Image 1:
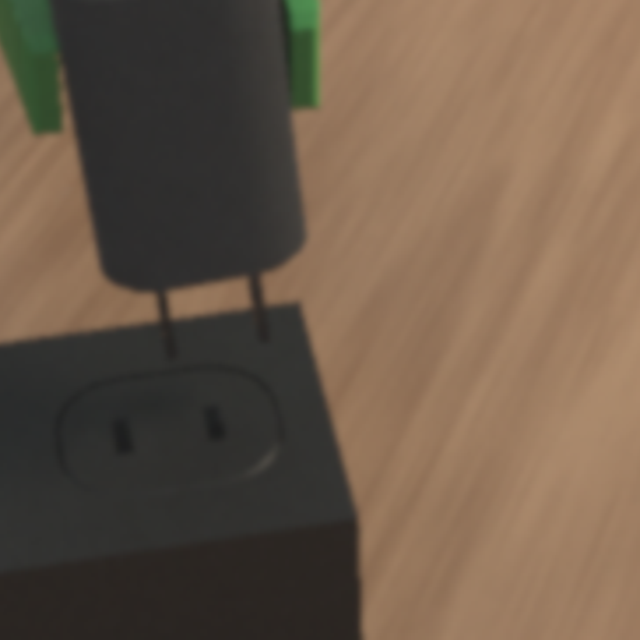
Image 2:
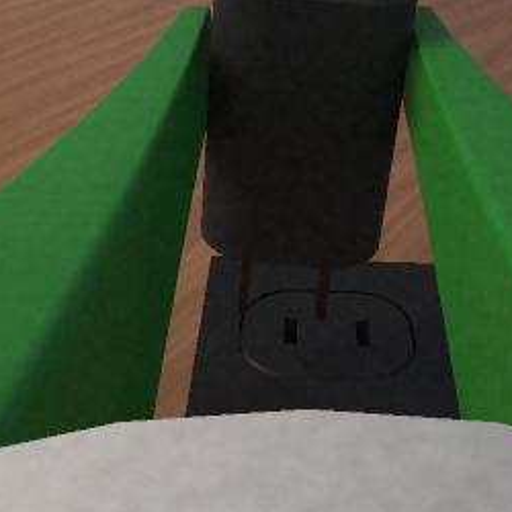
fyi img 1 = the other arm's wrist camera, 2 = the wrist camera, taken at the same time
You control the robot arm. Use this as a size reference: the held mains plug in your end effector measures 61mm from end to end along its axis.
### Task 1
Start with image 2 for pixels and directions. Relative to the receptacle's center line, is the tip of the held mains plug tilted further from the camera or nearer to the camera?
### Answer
further

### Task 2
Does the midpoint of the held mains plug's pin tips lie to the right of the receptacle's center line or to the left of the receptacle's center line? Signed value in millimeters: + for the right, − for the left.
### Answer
-7.9

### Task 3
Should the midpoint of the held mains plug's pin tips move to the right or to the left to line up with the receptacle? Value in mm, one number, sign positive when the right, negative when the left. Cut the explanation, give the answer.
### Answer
7.9

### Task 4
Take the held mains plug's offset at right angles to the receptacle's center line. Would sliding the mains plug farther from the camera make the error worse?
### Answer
No

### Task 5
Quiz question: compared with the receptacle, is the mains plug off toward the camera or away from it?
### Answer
Toward it

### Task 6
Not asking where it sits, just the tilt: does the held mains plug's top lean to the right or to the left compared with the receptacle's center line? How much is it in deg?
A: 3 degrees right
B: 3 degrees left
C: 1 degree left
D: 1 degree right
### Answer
A

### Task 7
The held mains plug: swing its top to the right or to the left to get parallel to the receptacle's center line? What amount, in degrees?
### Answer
left, 3 degrees
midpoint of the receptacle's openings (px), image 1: (168, 429)
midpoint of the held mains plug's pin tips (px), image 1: (216, 339)
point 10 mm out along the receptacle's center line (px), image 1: (163, 373)
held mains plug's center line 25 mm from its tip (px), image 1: (191, 184)
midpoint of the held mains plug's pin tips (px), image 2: (281, 304)
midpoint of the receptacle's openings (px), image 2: (326, 331)
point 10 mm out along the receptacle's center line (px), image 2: (329, 283)
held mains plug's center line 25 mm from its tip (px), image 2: (295, 177)
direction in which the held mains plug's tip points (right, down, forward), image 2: [-0.09, 0.89, 0.44]
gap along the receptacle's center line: 9.7 mm
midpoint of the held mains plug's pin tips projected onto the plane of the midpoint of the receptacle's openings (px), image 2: (280, 352)
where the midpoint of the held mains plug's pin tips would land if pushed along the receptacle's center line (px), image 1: (220, 393)

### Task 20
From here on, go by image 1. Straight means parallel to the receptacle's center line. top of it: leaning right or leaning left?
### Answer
left

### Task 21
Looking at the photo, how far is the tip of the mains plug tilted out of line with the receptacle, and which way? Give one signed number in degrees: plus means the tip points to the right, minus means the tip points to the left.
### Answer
4°

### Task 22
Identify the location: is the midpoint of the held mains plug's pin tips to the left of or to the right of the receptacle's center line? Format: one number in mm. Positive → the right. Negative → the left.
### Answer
7.6

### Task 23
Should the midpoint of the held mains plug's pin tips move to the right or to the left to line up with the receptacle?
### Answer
left
